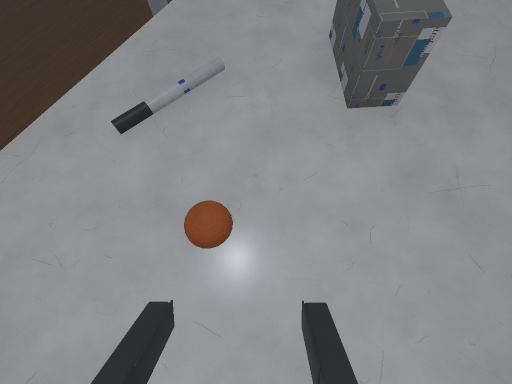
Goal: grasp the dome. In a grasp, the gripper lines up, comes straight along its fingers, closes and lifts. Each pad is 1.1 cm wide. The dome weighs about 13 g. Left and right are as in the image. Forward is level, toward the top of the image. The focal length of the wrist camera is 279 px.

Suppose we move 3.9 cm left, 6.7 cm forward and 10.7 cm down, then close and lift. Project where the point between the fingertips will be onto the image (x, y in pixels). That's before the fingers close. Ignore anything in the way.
(203, 228)

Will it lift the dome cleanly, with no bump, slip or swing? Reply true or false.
false

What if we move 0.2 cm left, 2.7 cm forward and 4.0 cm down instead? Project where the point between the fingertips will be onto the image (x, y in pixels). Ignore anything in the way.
(242, 261)
